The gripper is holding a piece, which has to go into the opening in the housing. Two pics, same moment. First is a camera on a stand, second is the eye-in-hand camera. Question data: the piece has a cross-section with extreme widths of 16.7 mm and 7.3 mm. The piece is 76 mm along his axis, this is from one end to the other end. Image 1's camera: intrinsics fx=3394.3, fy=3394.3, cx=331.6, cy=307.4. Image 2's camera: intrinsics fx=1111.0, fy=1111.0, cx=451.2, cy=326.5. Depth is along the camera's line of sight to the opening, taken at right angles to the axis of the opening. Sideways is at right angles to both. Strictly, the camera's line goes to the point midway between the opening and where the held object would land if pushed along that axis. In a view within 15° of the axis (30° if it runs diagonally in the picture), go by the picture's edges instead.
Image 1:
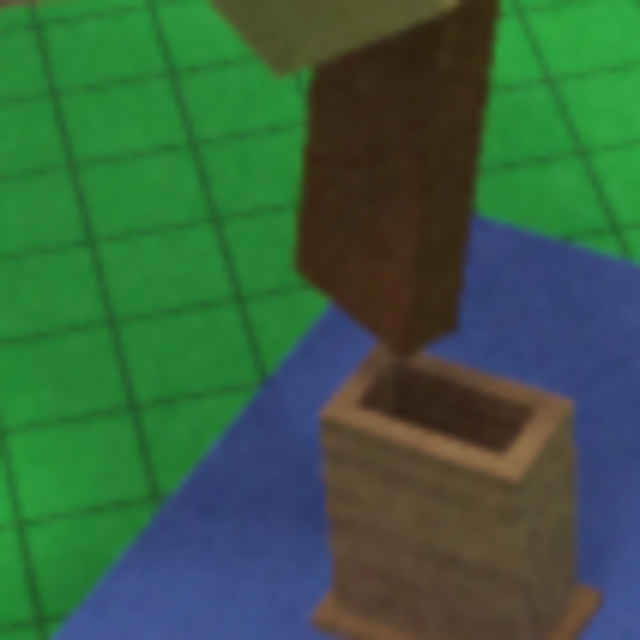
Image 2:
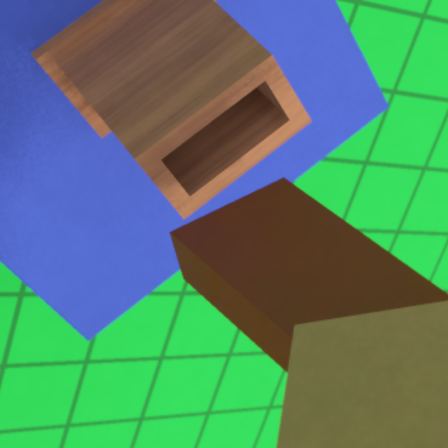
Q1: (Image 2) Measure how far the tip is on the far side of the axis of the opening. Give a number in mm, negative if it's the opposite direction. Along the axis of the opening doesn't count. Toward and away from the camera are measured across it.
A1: 1

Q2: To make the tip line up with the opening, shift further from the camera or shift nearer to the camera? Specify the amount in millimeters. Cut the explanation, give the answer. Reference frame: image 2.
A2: nearer, 1 mm

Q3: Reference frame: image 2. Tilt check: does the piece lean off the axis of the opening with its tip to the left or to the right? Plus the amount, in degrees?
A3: left, 7.2°

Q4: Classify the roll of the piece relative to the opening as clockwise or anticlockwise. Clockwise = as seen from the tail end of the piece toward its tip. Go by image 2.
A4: clockwise

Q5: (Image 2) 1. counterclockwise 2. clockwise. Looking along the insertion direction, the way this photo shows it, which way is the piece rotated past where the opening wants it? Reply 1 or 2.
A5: 2

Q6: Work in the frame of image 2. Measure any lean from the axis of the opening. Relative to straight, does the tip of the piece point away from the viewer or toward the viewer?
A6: away

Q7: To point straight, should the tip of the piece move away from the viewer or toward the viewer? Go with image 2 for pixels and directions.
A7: toward
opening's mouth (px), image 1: (446, 407)
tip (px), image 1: (374, 301)
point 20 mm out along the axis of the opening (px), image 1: (438, 256)
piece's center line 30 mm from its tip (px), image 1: (401, 60)
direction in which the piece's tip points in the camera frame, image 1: [-0.08, 0.75, 0.66]
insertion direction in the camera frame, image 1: [0.06, 0.75, 0.65]
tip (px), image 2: (234, 227)
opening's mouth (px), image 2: (227, 139)
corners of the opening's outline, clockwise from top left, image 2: (160, 159), (265, 80), (289, 120), (190, 196)
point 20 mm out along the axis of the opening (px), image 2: (299, 217)
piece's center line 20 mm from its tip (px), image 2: (322, 298)
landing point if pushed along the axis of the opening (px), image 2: (191, 177)
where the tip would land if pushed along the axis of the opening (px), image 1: (380, 396)
